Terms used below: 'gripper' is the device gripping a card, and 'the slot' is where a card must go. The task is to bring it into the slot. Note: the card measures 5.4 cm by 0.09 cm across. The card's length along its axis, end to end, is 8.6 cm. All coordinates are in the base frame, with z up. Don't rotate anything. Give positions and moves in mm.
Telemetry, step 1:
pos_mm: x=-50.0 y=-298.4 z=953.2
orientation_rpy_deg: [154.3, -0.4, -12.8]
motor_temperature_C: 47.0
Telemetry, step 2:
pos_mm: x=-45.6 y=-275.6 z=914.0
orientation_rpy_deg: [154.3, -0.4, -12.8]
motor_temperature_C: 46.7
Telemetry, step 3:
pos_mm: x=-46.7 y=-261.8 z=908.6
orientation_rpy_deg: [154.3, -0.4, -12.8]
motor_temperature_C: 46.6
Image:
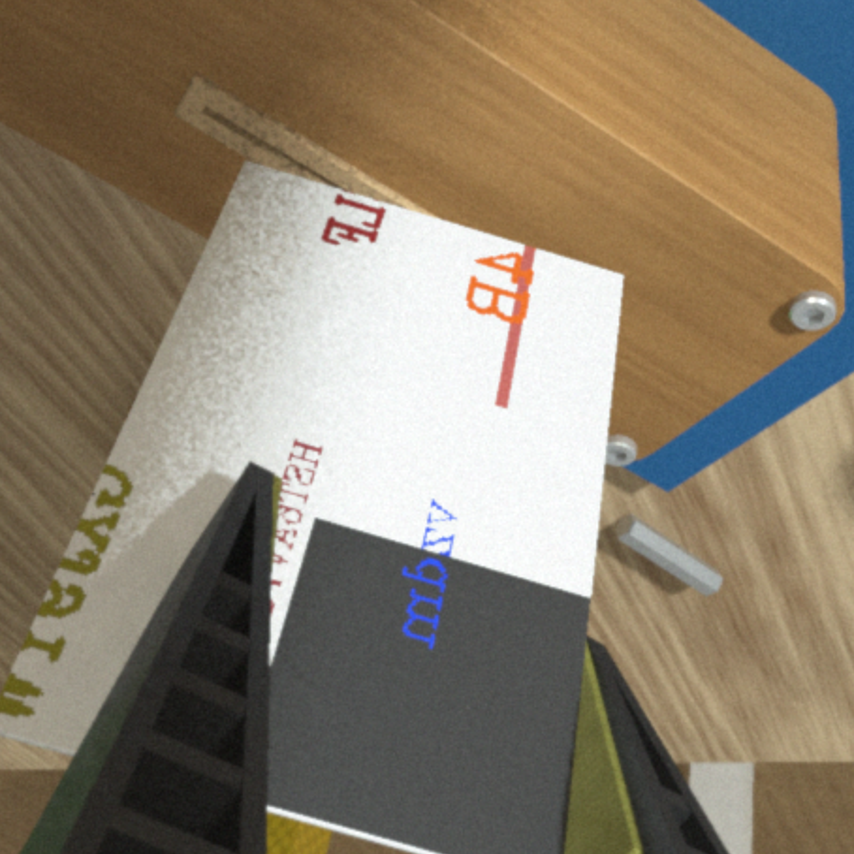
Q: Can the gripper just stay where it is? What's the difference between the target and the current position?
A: x=0.0 y=0.0 z=0.0
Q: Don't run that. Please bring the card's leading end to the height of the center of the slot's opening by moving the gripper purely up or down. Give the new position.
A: x=-46.7 y=-261.8 z=900.8
